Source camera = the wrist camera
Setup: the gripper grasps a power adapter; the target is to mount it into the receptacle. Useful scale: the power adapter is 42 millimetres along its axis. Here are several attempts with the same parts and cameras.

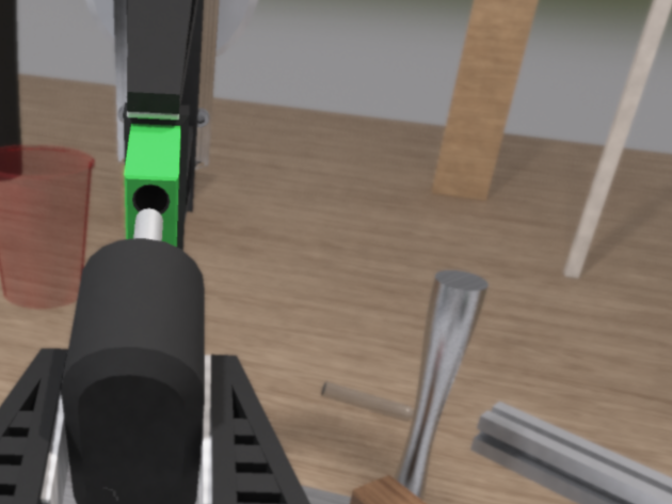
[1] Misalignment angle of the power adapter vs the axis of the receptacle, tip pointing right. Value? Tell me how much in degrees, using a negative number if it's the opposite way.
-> 0
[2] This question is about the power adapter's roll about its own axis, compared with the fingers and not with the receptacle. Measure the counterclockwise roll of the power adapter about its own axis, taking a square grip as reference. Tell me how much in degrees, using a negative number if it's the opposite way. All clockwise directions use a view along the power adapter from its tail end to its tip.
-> 0
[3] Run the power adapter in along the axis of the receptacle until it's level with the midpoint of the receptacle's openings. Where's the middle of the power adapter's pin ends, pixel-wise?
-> (150, 247)
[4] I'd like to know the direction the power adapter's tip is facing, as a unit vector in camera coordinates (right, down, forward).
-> [0.00, -0.72, 0.70]

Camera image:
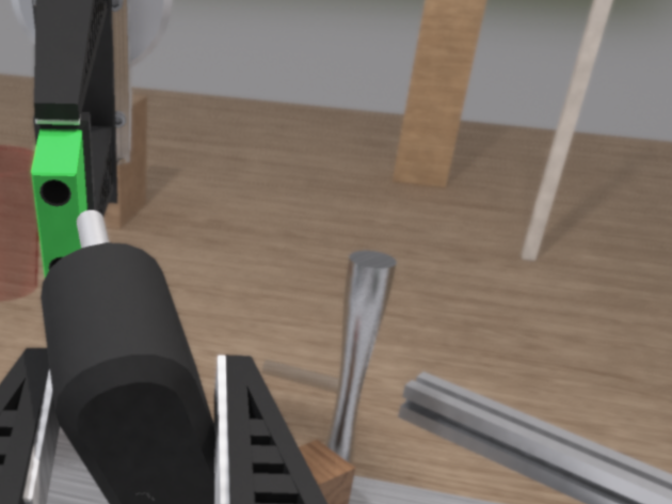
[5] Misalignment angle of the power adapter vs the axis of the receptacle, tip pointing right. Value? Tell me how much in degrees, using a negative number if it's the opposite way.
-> -10
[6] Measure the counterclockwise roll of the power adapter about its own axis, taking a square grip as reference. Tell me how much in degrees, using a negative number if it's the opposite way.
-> 16
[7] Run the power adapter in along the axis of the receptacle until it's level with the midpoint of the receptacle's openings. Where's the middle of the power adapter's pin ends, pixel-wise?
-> (114, 169)
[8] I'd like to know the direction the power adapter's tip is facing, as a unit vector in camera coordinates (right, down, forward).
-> [-0.22, -0.72, 0.66]

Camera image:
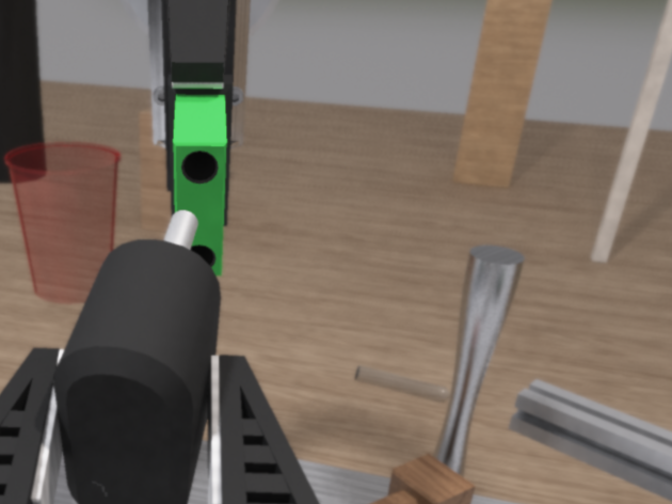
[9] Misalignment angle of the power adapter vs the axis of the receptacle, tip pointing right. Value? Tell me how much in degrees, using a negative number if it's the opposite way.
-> 10
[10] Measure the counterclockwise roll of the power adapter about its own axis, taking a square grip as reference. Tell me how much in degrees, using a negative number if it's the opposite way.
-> 0
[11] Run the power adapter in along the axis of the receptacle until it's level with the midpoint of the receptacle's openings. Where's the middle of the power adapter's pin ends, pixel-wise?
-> (184, 228)
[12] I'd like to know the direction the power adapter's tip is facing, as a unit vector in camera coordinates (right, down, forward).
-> [0.18, -0.71, 0.68]

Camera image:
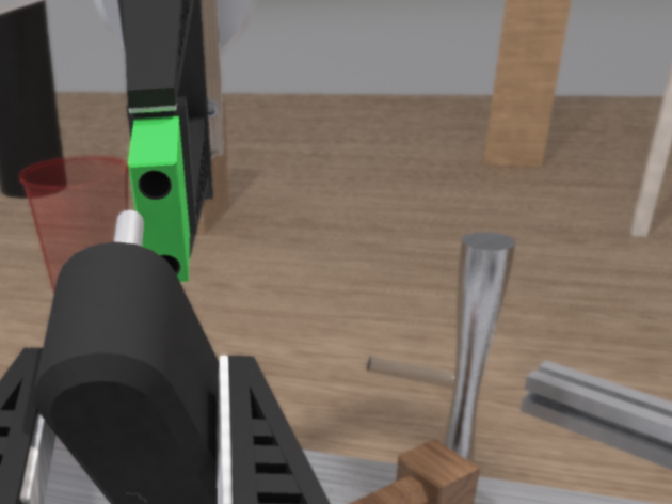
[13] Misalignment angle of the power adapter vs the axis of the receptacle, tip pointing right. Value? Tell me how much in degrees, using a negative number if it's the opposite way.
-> 0
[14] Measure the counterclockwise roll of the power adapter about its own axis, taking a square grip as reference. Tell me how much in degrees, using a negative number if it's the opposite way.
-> 23
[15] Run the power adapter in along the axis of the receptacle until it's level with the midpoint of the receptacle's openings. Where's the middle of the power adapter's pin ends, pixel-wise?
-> (157, 200)
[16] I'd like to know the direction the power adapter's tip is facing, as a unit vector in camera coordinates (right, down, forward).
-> [0.00, -0.73, 0.69]

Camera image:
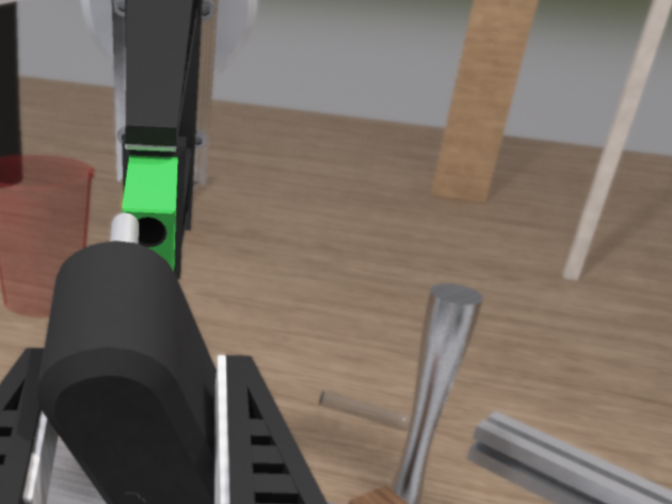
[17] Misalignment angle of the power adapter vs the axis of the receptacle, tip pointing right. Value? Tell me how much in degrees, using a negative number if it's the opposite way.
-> -2
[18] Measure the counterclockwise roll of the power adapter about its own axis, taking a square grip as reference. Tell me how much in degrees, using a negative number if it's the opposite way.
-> 20
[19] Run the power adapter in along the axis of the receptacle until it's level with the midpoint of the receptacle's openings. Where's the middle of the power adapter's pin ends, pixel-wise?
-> (147, 252)
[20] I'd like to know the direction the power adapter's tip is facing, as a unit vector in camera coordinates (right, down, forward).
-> [-0.03, -0.71, 0.71]

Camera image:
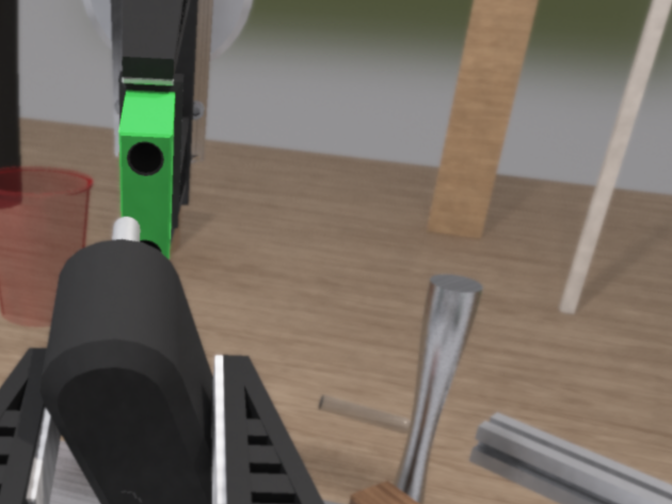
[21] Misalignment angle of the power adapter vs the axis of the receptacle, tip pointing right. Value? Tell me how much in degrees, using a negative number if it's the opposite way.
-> -2
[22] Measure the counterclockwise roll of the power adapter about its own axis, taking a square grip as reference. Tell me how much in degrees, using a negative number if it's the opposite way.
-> 17
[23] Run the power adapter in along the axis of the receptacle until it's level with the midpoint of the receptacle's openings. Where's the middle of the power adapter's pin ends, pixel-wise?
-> (147, 238)
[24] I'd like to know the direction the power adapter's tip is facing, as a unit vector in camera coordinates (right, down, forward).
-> [-0.04, -0.68, 0.73]

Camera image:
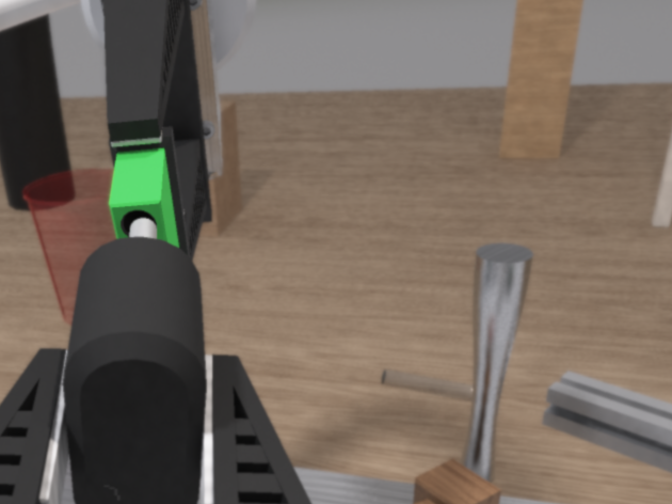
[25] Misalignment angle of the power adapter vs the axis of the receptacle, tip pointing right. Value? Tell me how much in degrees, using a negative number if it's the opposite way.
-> -1
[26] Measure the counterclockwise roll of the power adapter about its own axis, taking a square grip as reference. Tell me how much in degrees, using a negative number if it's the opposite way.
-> 0
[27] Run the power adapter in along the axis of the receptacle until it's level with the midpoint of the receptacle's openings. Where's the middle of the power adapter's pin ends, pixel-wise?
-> (145, 255)
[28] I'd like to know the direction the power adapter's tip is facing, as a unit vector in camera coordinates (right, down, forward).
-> [-0.03, -0.66, 0.75]

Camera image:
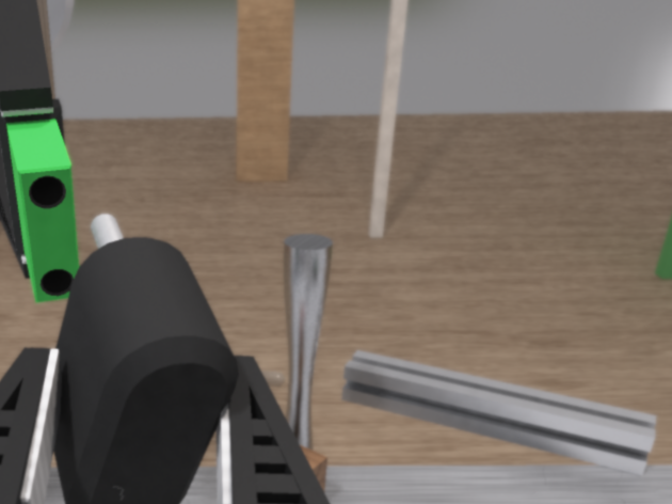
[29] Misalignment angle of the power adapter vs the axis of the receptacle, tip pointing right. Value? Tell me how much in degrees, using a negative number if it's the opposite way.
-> -1
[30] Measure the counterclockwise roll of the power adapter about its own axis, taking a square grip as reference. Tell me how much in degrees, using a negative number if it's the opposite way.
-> -16
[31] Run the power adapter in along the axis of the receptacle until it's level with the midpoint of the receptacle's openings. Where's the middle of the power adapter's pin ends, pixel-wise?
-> (79, 237)
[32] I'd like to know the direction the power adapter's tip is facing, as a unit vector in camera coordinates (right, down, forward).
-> [-0.29, -0.67, 0.68]
